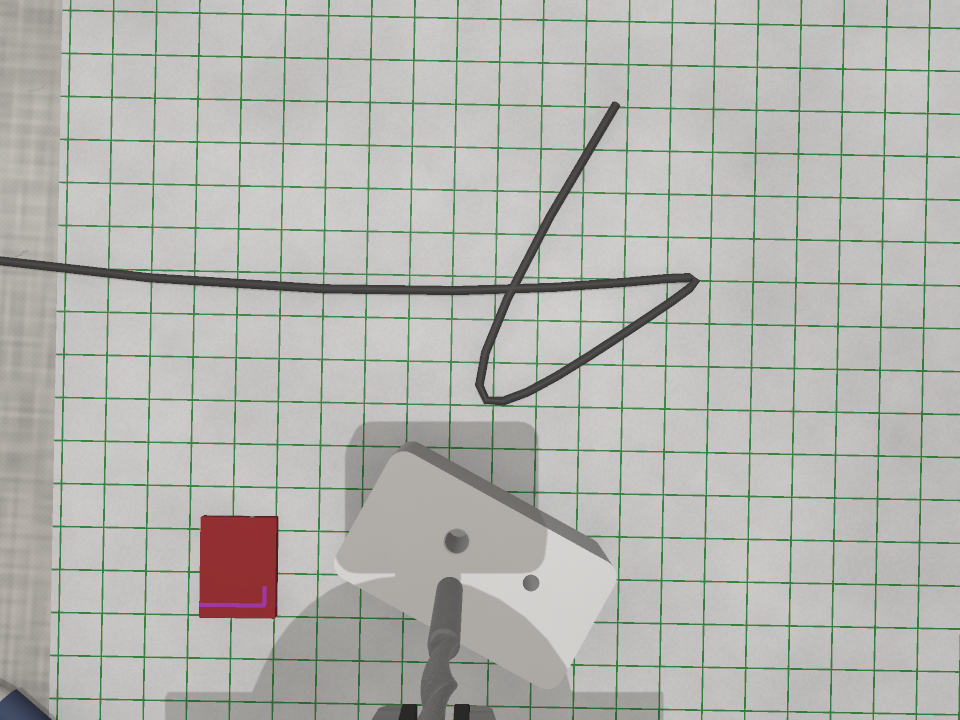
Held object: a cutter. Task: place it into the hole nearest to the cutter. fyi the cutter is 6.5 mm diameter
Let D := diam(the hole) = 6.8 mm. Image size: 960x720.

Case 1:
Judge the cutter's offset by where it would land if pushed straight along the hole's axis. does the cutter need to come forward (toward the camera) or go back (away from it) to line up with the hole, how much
forward, 5 mm
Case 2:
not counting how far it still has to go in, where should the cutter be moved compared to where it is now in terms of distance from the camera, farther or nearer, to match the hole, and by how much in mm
nearer, 5 mm
